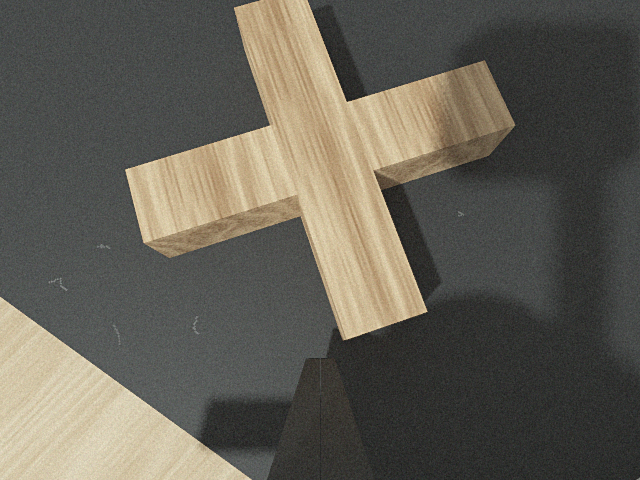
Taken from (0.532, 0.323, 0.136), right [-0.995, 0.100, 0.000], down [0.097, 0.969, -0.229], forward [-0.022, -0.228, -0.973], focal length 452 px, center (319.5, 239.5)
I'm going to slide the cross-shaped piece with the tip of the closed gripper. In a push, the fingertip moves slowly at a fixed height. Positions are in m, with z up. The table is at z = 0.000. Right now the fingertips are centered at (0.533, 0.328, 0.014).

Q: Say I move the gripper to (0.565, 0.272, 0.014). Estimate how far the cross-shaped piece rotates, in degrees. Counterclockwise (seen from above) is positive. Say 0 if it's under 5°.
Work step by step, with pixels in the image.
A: The push goes from (320, 367) to (189, 178).
In the image, it goes mostly up.
The center of mass is at (322, 162). Projected to the push's height, it's at (322, 157).
The push's line passes left of the center of mass.
Pushing up, left of the center of mass, turns it clockwise.
Answer: -18
